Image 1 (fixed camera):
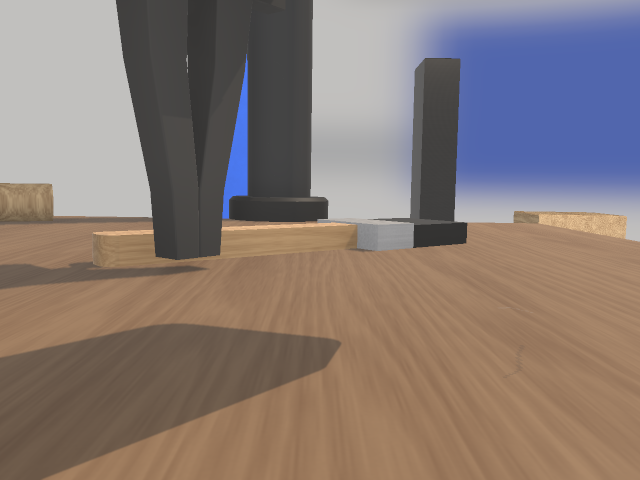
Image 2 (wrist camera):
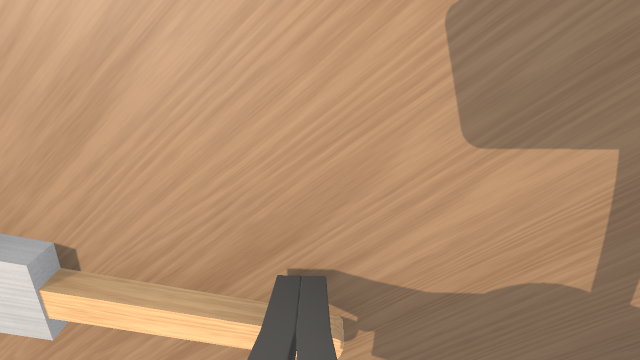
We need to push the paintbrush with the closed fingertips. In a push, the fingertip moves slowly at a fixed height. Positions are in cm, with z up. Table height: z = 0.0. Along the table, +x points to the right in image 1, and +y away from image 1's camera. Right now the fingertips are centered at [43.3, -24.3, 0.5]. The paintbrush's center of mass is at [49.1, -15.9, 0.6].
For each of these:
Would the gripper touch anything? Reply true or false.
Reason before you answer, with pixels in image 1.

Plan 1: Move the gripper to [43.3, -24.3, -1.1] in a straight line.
Path of the gripper's tip: [188, 255] to [188, 298]
Height above the table: 0.5 cm to -1.1 cm
After 0.6 cm, a finger hits the table at [198, 272].
Answer: true
